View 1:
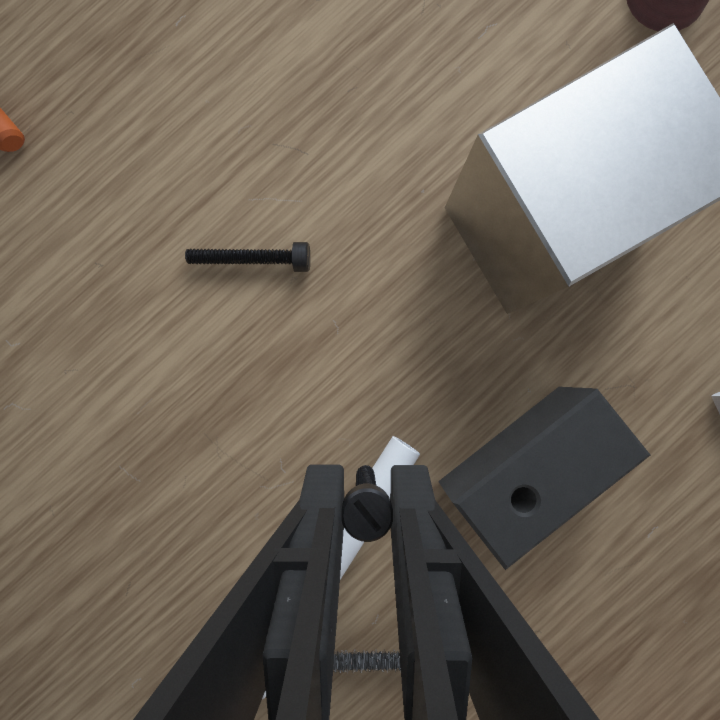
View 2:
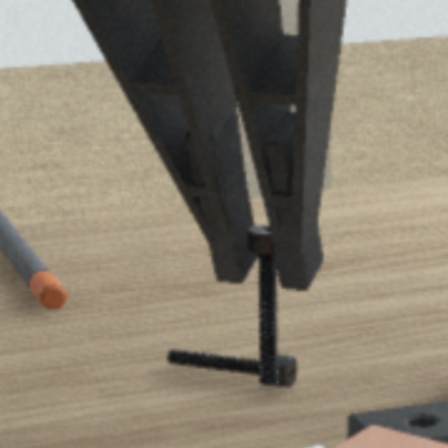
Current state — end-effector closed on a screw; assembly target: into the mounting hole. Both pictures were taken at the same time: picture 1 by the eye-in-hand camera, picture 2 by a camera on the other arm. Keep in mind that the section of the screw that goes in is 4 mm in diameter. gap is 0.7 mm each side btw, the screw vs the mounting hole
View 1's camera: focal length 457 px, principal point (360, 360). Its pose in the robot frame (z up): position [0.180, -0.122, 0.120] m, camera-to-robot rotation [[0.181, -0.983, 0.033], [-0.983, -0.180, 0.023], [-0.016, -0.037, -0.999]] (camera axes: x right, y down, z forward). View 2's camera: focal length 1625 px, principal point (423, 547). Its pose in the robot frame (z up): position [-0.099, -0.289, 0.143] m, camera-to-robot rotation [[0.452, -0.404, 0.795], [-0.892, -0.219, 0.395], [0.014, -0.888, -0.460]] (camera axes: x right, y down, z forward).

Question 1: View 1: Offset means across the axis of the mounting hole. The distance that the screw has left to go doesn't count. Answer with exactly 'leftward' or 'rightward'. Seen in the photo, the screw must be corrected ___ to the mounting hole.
rightward
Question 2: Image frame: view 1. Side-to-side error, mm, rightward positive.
-33.9 mm
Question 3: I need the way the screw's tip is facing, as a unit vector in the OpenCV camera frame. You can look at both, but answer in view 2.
[-0.03, 0.90, 0.44]
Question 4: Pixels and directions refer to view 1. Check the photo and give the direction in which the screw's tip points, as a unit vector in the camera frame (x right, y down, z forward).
[0.00, 0.06, 1.00]
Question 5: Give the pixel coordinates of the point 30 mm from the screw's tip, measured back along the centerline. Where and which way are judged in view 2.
(267, 236)
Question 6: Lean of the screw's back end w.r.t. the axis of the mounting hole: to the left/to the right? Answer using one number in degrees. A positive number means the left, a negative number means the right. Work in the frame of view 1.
-0.7
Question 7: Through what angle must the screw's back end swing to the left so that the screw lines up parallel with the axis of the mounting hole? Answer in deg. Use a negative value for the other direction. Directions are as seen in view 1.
0.7
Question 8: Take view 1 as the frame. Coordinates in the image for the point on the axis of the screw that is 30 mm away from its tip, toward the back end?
(367, 513)
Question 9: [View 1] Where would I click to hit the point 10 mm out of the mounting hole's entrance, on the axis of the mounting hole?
(542, 515)
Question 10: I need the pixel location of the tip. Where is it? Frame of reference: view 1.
(365, 474)
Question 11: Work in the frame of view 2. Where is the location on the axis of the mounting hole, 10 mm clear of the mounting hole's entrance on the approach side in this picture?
(423, 371)
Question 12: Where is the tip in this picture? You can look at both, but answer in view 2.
(268, 382)
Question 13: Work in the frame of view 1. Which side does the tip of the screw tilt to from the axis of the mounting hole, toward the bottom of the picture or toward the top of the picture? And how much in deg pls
Down, 1.3°
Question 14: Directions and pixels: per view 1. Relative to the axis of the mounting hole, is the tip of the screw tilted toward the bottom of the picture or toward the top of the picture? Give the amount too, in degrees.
Down, 1.3°
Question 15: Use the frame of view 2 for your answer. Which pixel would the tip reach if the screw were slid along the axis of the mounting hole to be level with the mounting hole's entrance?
(268, 389)
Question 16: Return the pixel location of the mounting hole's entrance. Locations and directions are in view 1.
(524, 500)
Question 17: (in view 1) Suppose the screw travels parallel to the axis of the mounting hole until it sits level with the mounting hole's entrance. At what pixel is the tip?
(365, 473)
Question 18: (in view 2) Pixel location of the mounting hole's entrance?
(422, 420)
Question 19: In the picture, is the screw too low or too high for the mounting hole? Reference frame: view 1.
It's too high in the picture.
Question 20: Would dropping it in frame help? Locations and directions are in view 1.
Yes
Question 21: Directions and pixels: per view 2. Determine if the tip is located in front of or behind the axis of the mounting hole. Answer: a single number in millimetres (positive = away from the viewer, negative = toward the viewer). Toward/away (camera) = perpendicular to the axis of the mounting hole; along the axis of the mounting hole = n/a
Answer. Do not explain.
16.5
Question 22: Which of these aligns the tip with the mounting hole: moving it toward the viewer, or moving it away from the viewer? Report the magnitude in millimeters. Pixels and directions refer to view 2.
Toward, 16.5 mm
